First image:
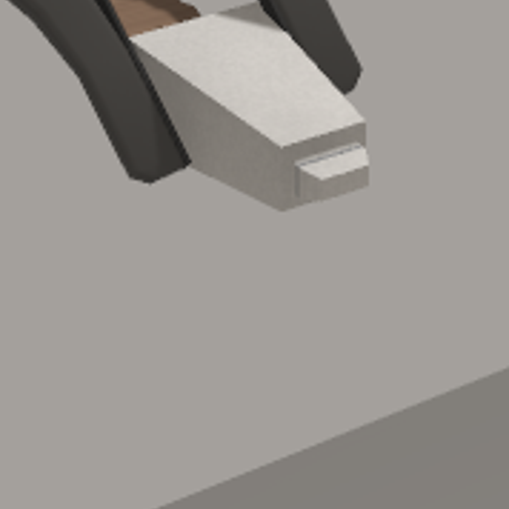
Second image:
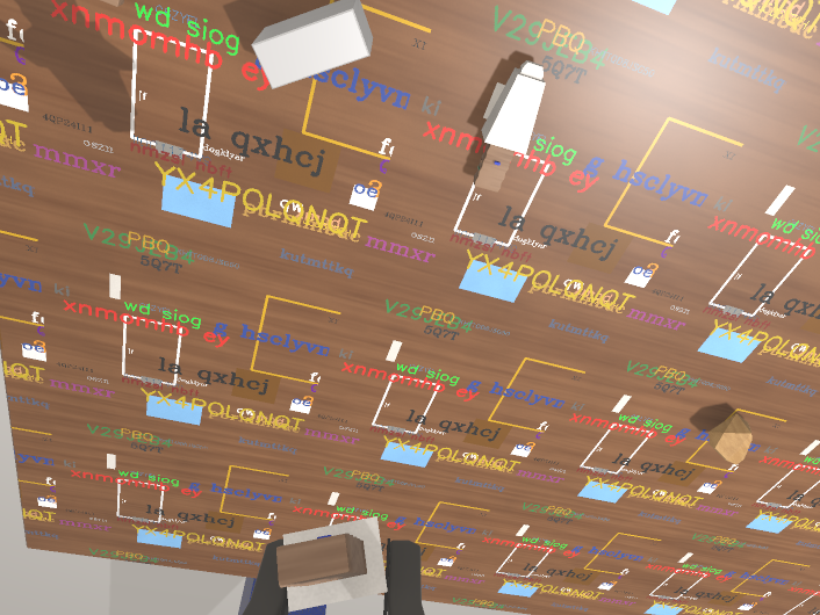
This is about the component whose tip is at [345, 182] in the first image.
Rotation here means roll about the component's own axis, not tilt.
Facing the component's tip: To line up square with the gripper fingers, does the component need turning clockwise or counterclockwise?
counterclockwise

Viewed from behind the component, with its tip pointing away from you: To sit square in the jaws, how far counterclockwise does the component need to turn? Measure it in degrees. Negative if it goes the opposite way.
-10.8
